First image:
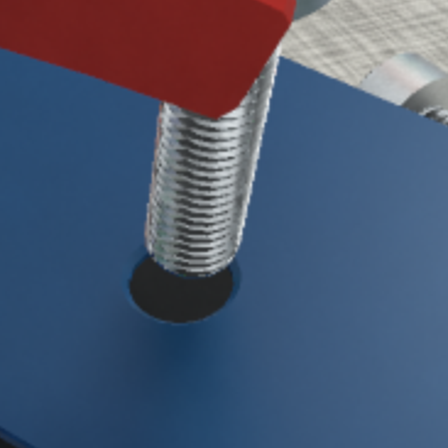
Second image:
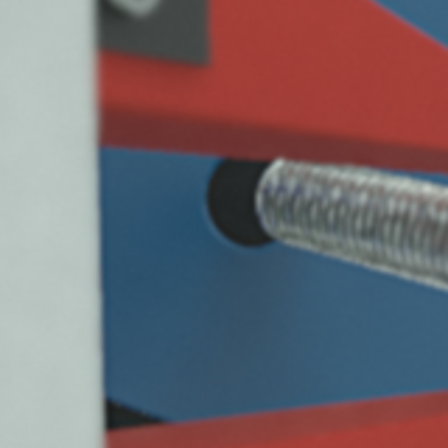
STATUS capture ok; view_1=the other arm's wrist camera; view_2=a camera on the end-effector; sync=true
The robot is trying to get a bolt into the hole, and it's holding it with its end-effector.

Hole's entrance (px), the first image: [180, 277]
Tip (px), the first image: [191, 240]
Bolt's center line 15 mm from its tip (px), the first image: [202, 173]
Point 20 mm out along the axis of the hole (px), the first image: [177, 170]
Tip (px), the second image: [292, 198]
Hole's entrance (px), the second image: [256, 198]
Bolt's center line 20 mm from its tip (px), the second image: [382, 221]
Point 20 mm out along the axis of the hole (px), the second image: [324, 197]
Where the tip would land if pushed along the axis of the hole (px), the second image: [267, 199]
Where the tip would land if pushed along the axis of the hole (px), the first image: [192, 279]
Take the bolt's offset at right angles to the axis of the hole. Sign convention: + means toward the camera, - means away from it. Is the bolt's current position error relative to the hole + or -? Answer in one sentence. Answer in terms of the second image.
The error is -.
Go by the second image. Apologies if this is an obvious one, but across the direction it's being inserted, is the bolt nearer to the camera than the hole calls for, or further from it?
further
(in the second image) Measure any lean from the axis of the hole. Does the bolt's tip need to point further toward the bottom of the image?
Yes
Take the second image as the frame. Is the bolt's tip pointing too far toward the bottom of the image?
No
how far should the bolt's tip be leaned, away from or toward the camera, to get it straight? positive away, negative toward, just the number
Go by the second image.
+7°
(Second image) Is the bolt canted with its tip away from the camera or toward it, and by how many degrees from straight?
Tip toward the camera, 7°
